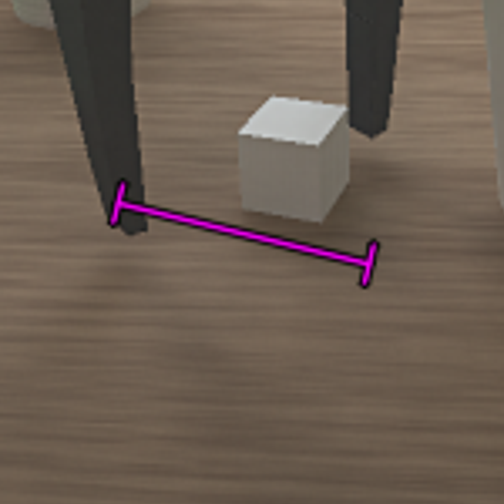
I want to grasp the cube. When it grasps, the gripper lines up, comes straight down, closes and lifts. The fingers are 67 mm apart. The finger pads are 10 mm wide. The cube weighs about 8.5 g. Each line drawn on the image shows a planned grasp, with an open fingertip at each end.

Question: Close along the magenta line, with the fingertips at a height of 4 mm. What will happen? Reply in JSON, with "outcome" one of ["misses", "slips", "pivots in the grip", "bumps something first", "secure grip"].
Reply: {"outcome": "misses"}
